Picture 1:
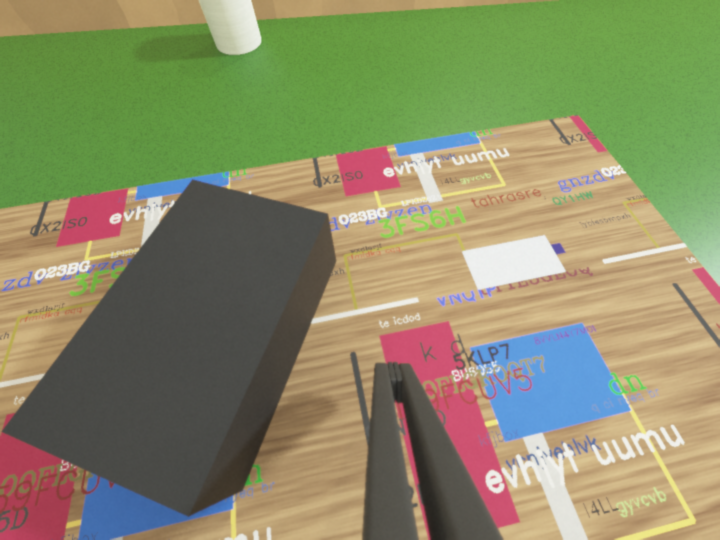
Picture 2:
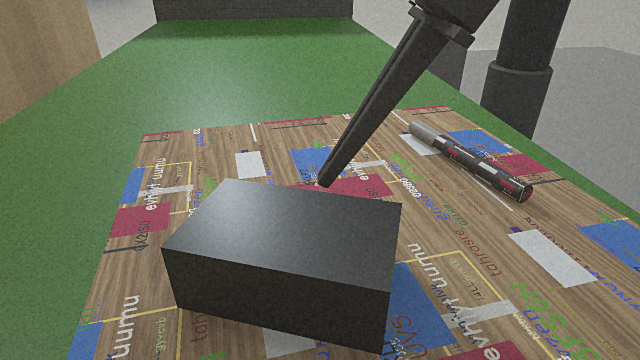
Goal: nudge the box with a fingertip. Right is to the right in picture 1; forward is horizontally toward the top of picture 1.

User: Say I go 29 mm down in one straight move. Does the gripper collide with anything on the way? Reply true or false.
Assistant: true
